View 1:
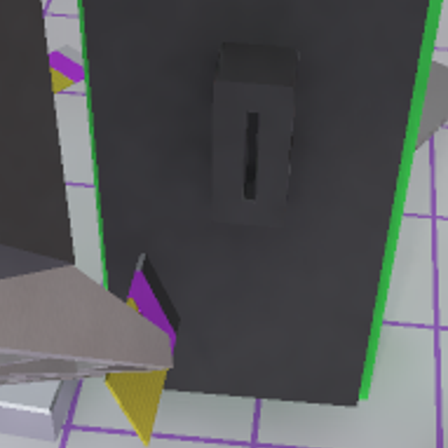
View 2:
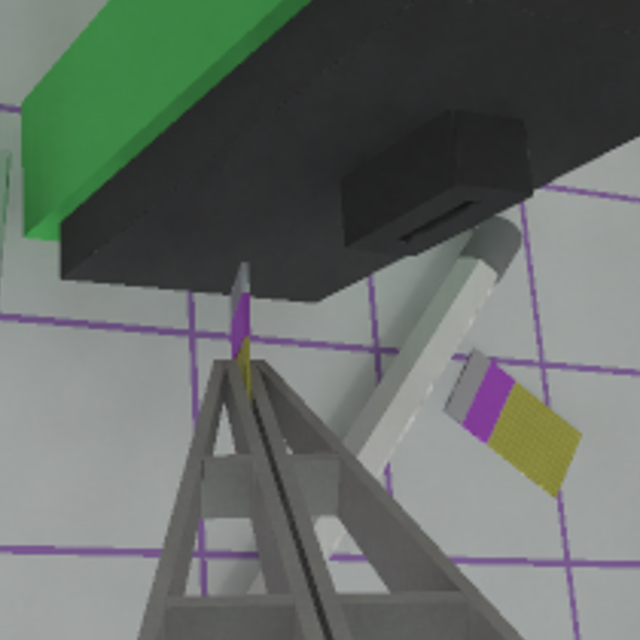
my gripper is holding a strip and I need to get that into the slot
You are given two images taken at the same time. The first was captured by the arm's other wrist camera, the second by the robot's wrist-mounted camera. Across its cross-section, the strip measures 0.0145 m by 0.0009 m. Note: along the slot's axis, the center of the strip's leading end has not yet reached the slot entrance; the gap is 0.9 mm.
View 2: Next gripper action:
Tilt the strip's rear end 2 deg further from the camera, pivoting on its tip. Turn it 21 deg clockwise, as seen from its rear end. Shift the strip 25.4 mm to the right and 14.7 mm nearer to the camera. Then push it straight in.

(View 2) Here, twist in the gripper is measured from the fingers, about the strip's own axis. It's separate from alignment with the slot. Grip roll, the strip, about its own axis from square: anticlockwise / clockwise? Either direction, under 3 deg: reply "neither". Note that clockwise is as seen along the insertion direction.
neither
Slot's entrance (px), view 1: (250, 158)
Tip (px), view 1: (161, 287)
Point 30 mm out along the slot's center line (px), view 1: (229, 308)
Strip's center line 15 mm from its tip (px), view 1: (142, 355)
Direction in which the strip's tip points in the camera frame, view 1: [0.12, -0.75, 0.65]
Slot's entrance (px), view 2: (435, 223)
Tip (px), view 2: (238, 280)
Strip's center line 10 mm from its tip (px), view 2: (240, 352)
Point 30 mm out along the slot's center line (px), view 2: (462, 467)
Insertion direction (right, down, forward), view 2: [-0.03, -0.95, 0.32]
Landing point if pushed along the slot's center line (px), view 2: (238, 274)
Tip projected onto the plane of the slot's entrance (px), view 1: (161, 283)
